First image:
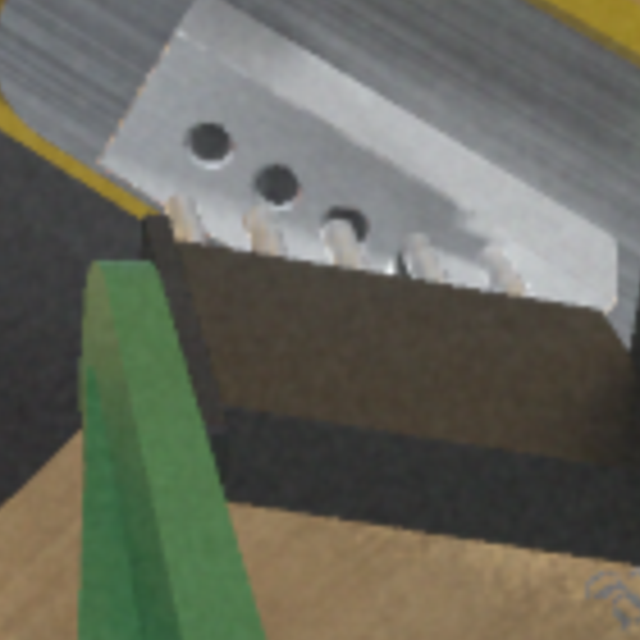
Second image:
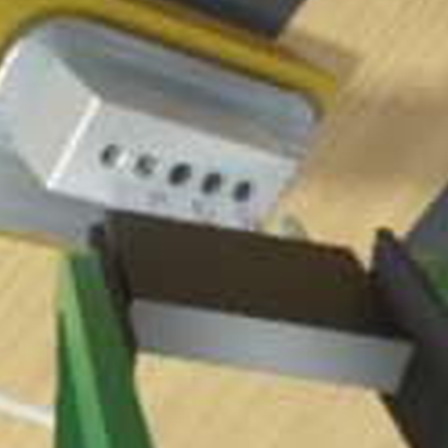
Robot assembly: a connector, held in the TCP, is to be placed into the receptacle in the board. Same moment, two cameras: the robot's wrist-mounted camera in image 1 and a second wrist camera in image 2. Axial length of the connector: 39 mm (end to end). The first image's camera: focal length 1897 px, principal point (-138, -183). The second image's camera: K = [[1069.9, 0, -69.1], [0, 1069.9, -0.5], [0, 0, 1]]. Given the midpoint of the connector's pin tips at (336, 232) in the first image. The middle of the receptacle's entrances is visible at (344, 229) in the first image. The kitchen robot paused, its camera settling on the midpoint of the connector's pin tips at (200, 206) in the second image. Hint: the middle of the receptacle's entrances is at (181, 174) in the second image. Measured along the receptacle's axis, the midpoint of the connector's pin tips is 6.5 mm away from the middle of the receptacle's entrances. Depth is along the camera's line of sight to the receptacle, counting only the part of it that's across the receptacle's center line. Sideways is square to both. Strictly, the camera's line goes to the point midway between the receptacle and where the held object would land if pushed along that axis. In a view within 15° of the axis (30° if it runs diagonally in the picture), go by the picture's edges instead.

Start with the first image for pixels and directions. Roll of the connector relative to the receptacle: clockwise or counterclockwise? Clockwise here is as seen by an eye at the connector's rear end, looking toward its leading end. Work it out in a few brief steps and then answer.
Across its leading end, its midline runs from (165, 204) to (506, 260)
Matched to the receptacle, that would run from (182, 164) to (486, 299)
So it's rolled about 15° counterclockwise
=> Counterclockwise

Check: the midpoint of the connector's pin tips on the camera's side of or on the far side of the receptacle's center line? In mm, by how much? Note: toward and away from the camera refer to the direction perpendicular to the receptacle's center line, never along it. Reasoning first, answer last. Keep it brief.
The first image: leading end at (336, 232), receptacle at (344, 229)
The second image: leading end at (200, 206), receptacle at (181, 174)
Let g be the gap along the axis, d the offset away from the first image's camera, and s the offset to the right in the first image
s ≈ -0.7 mm
In the first image it looks 0.6 mm out along the axis: 0.42 g + 0.91 d = 0.6
In the second image it looks 6.1 mm out along the axis: 0.73 g - 0.41 d - 0.55 s = 6.1
Solving: g = 6.5 mm, d = -2.3 mm
=> Camera's side, 2.3 mm

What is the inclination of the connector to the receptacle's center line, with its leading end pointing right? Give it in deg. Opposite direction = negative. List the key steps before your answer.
Leading end at (336, 232)
30 mm back along its center line: (419, 420)
If it were straight, that would be at (293, 376)
The difference has a component of 134.1 px right
At about 12.45 px/mm, that's 134.1 / 12.45 = 10.8 mm
Its rear end leans asin(10.8 / 30) = 21° that way, so its leading end points left
=> -21

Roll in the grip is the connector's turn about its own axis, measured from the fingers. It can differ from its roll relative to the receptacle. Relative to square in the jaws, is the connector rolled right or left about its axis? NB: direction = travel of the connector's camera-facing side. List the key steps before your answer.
Across its leading end, its midline runs from (165, 204) to (506, 260)
Square in the fingers, that would run from (161, 230) to (512, 235)
So it's rolled about 10° right
=> Right
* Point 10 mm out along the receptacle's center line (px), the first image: (332, 271)
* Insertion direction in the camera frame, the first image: [0.35, -0.21, 0.91]
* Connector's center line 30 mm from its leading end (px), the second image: (248, 308)
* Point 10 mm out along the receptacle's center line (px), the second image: (212, 206)
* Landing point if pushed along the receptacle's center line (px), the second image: (180, 186)
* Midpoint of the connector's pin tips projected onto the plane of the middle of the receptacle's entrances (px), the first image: (344, 207)
